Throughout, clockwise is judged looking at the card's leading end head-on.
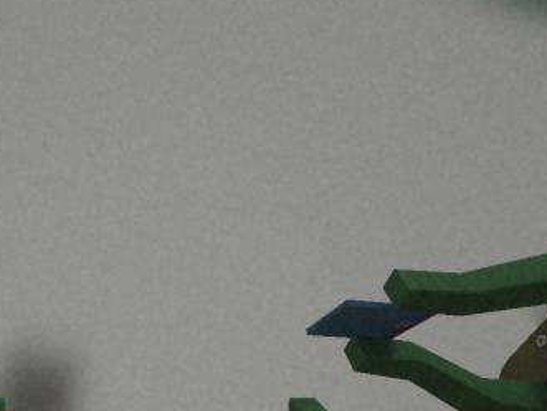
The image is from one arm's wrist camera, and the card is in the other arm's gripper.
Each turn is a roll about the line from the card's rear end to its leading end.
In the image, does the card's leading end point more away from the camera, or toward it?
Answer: Toward
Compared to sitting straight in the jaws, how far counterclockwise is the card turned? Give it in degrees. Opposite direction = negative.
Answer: -25.1
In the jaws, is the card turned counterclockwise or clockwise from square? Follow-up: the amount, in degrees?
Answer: Clockwise, 25.1 deg
